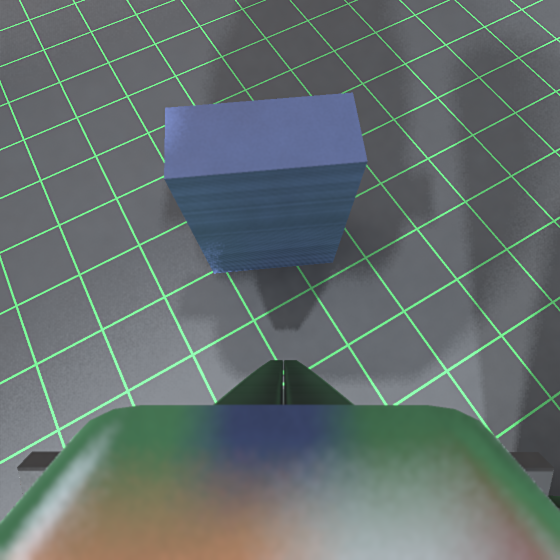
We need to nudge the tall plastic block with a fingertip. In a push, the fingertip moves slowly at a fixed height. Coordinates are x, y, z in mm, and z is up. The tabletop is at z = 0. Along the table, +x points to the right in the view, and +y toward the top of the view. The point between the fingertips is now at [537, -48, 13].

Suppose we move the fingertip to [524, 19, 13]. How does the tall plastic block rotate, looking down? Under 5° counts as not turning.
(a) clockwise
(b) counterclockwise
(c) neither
a

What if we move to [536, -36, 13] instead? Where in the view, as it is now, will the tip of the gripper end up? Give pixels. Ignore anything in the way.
[281, 336]

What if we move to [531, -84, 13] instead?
[265, 474]

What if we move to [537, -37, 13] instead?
[283, 340]

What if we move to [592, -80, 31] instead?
[466, 472]
